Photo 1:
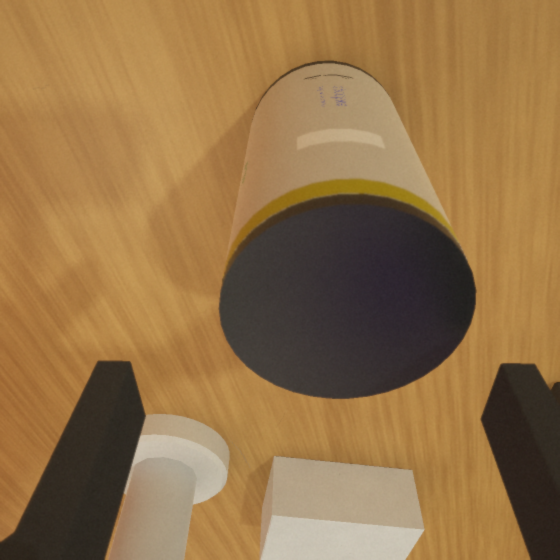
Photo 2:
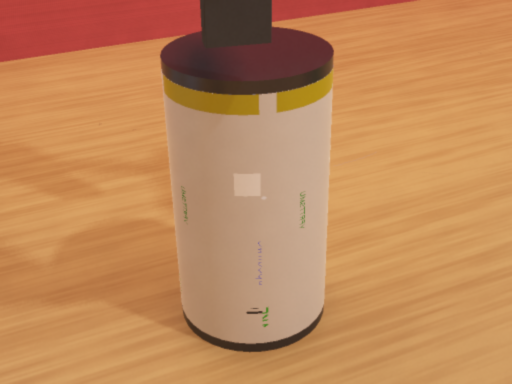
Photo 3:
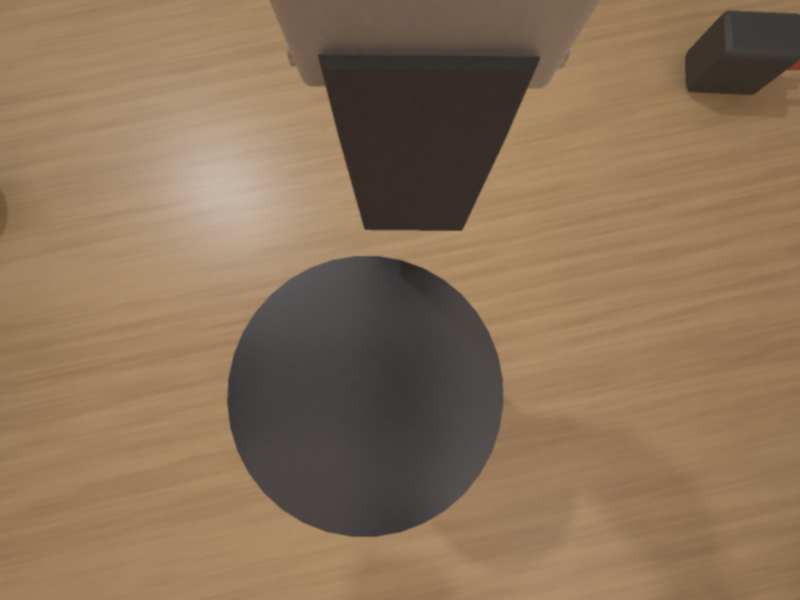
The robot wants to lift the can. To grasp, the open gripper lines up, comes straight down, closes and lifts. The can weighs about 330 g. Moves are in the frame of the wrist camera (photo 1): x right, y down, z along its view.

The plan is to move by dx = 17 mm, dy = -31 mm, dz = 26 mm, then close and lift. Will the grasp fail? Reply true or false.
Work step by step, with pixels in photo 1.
Open fingertips: [218, 268] and [509, 269]
Their height above the table: 98 mm
Way in: clear.
The fingers overlap it by 24 mm from their tips.
Width at the pads: 66 mm
Once gripped, the pads press on it head-on.
Weight: about 330 g
Center of mass: [331, 202], 3 mm horizontally from the middle of where it's gripped
The pads can hold that.
Answer: false

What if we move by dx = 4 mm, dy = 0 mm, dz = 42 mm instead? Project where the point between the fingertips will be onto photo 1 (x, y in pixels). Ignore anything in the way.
[316, 364]

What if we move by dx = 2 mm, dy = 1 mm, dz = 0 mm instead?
[320, 395]

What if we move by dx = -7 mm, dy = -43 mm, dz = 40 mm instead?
[282, 234]

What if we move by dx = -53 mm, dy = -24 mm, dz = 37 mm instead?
[140, 292]
